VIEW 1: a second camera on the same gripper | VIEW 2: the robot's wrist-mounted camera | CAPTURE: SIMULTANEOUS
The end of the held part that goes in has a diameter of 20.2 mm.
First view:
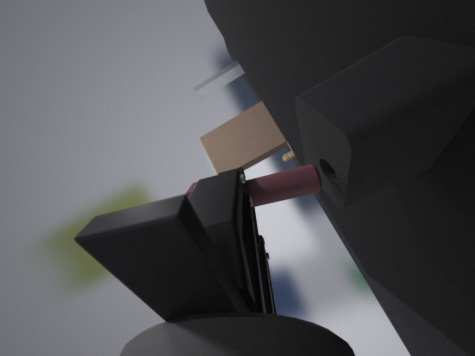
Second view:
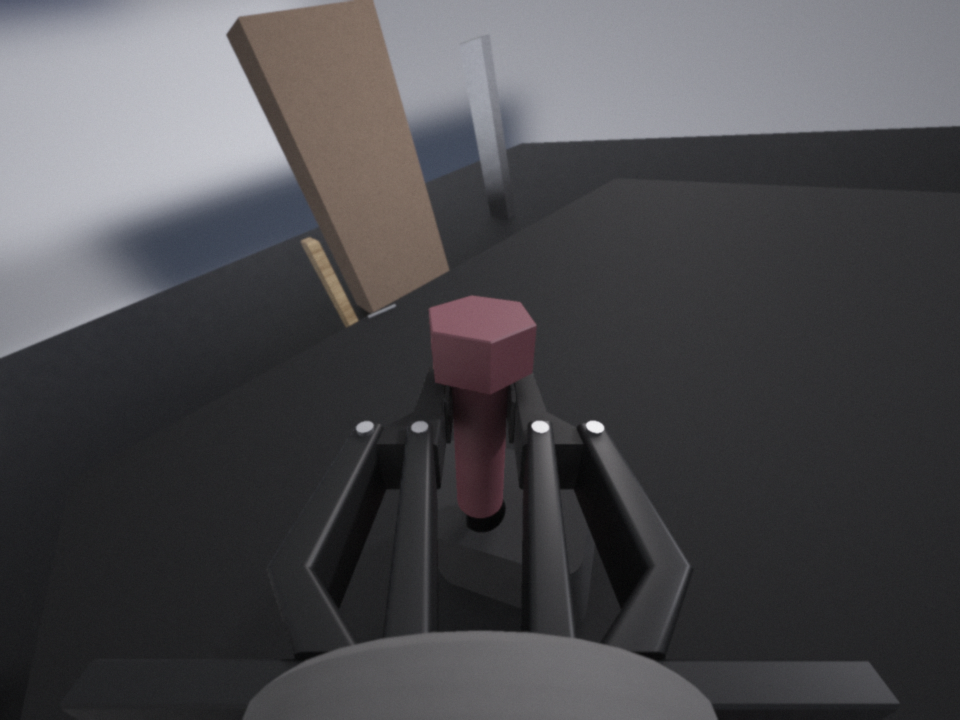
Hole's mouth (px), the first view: (328, 171)
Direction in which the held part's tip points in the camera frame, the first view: [0.96, -0.24, -0.14]
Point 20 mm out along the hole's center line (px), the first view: (301, 185)
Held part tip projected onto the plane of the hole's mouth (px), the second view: (483, 509)

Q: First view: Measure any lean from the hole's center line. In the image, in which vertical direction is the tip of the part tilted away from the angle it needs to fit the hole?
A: Down
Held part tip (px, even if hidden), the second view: (480, 500)
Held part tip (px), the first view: (317, 177)
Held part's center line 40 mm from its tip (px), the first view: (260, 191)
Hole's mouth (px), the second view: (483, 510)
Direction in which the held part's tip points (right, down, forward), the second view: [0.00, 0.86, 0.51]
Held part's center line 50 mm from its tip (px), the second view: (480, 413)
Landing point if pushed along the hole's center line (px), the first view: (328, 171)
